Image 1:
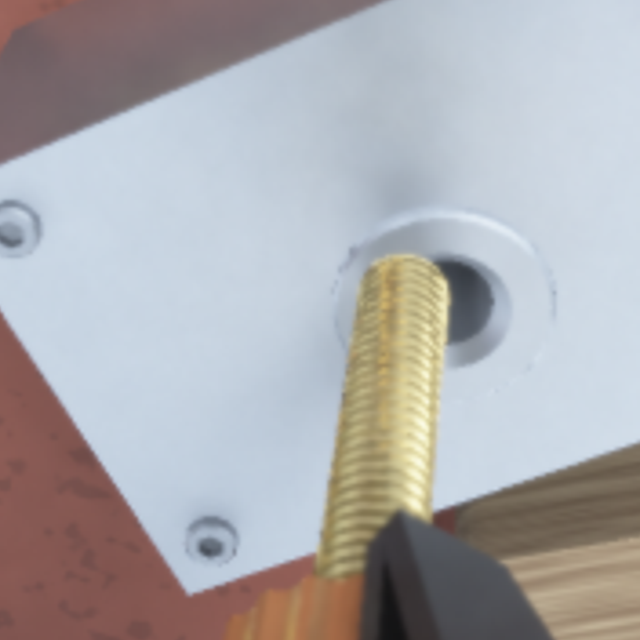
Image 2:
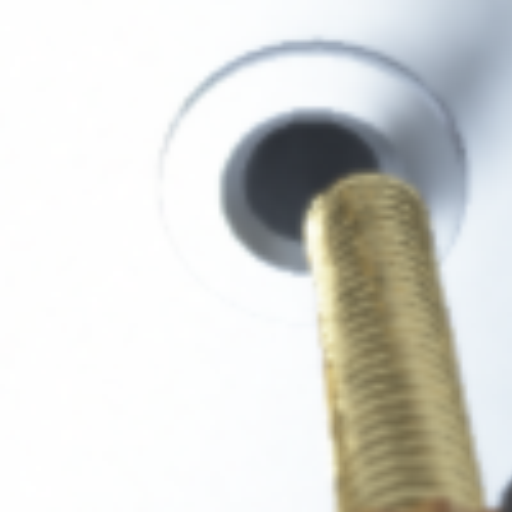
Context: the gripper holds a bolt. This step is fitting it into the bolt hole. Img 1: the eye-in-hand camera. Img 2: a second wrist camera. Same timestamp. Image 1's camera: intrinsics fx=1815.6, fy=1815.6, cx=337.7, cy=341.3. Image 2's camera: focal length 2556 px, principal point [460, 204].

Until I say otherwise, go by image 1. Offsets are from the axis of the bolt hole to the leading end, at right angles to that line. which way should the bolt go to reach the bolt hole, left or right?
right
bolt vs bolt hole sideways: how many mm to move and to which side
3.5 mm, right
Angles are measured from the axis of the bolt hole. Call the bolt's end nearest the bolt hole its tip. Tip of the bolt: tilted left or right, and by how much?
Right by 2°
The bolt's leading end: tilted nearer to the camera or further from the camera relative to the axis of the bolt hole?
nearer
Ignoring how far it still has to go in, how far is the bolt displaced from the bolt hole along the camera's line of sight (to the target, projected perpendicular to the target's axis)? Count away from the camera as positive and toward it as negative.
-2.3 mm
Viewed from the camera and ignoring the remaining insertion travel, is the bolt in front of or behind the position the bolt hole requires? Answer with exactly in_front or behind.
in_front
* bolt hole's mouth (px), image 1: [443, 312]
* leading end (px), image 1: [403, 290]
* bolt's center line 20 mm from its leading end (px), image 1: [387, 430]
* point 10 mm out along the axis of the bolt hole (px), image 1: [443, 376]
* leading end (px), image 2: [370, 227]
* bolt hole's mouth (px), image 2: [312, 193]
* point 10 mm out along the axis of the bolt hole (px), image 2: [313, 270]
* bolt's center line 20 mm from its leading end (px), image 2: [392, 383]
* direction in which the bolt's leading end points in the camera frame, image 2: [-0.09, -0.43, 0.90]
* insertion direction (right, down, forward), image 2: [-0.05, -0.46, 0.89]
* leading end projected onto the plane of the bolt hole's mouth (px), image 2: [369, 224]
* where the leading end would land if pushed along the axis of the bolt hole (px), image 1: [404, 288]
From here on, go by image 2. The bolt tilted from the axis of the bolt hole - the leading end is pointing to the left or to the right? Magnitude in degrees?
2 degrees left
